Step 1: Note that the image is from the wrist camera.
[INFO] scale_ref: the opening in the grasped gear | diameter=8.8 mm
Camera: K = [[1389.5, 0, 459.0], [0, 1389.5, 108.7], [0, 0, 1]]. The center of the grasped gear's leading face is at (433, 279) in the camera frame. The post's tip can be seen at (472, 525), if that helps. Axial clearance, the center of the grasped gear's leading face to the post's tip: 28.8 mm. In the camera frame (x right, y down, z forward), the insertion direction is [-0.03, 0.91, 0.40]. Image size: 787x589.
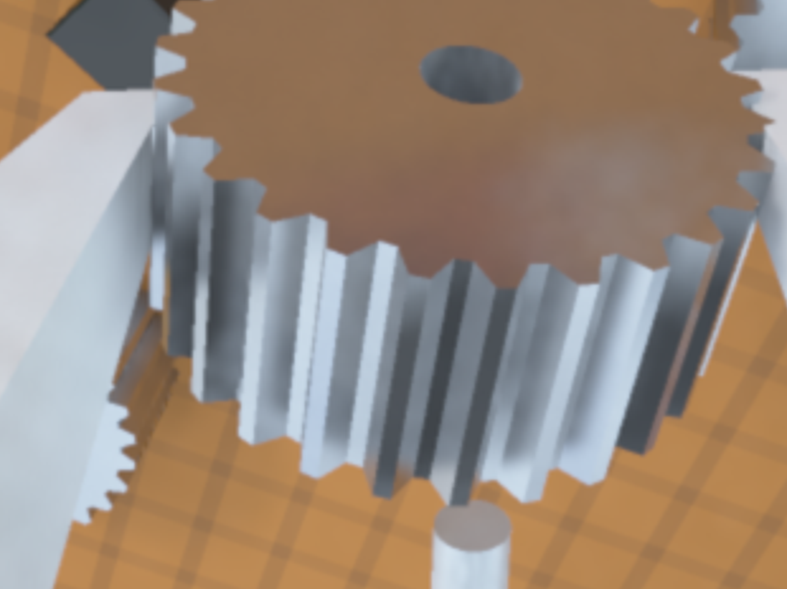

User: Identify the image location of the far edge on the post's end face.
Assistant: (472, 499)
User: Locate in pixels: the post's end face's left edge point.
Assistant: (433, 523)
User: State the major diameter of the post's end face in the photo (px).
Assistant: 77
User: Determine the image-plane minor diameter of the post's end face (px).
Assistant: 52
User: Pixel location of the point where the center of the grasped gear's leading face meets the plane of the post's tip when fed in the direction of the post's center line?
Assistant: (427, 521)
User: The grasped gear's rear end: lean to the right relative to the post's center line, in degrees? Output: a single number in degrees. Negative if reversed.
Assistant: 7
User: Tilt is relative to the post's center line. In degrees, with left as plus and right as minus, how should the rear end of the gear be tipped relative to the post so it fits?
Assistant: +7°
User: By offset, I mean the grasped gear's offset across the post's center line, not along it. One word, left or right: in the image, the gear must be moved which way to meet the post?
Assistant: right
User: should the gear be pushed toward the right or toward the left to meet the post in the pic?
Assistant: toward the right
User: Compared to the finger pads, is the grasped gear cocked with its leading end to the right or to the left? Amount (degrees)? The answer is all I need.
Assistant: 10° left
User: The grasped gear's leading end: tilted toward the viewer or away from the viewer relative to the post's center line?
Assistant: Away
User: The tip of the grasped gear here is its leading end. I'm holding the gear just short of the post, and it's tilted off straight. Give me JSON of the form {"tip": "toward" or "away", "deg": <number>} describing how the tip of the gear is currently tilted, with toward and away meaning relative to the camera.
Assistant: {"tip": "away", "deg": 11}
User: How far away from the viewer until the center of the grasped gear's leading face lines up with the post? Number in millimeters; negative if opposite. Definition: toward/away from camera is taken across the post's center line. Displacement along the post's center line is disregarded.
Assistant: 0
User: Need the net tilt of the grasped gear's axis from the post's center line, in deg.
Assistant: 13
